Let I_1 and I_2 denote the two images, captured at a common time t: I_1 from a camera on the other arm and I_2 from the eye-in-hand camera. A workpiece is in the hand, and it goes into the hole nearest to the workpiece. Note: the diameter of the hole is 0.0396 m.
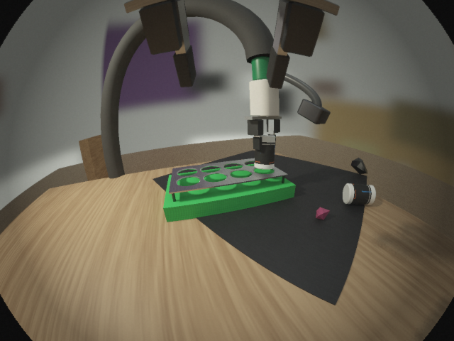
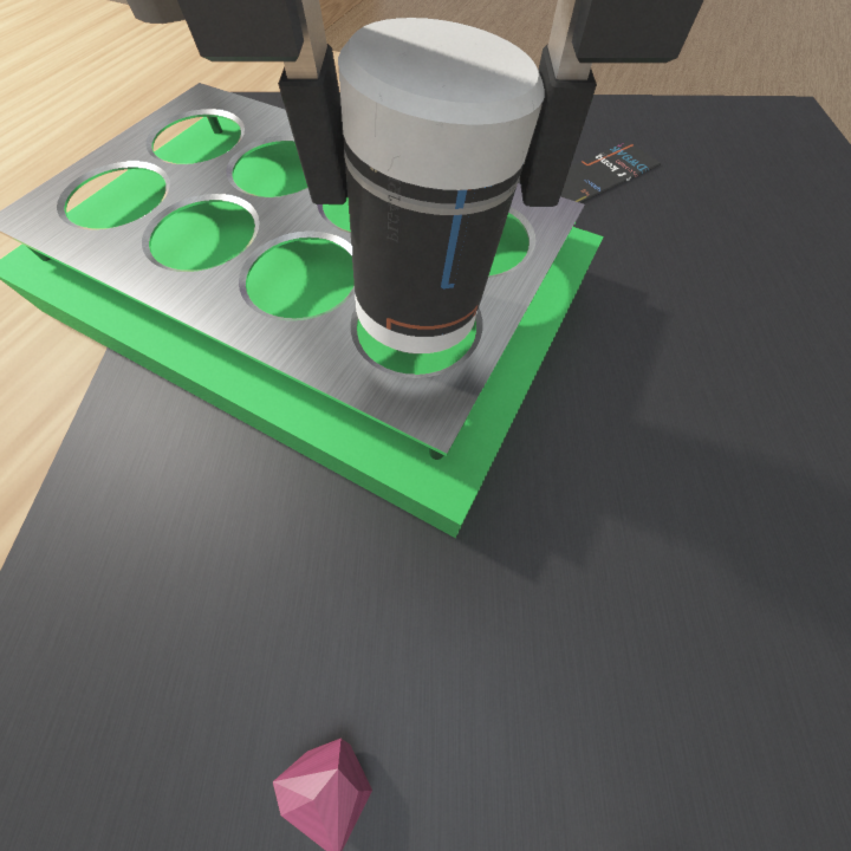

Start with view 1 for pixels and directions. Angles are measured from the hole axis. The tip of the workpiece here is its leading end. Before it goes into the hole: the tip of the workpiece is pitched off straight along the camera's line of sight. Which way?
Toward the lens
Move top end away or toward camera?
toward
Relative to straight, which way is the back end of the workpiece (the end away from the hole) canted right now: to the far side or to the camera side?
Far side
